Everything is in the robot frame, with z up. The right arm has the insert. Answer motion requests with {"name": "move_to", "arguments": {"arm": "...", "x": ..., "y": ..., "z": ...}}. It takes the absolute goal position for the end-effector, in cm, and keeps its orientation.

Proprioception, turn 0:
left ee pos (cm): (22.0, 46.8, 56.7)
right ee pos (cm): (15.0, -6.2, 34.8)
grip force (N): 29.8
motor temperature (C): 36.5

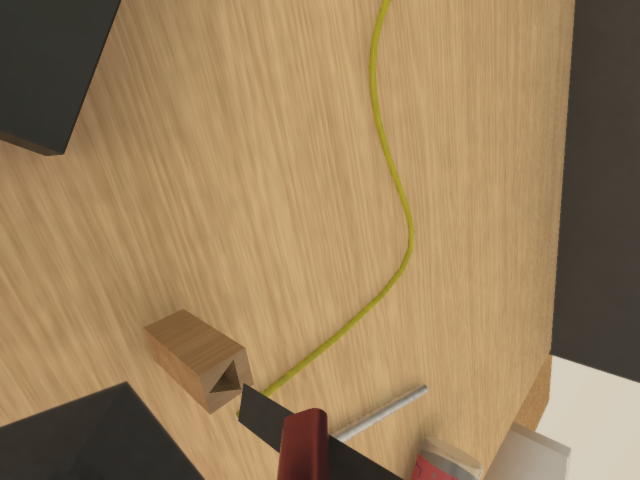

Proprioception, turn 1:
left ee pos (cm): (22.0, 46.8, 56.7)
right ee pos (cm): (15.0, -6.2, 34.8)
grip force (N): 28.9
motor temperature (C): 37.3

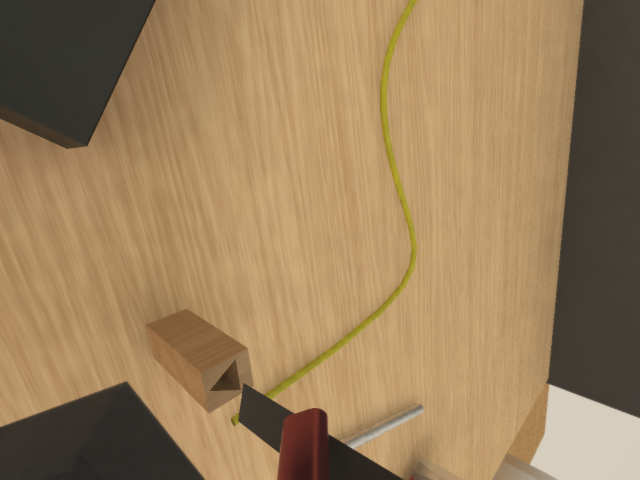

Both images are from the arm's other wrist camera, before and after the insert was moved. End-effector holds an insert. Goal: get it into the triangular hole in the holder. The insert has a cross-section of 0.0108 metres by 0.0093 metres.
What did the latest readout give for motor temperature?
37.3 C
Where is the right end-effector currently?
(15.0, -6.2, 34.8)
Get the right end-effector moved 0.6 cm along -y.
{"name": "move_to", "arguments": {"arm": "right", "x": 15.0, "y": -6.8, "z": 34.8}}
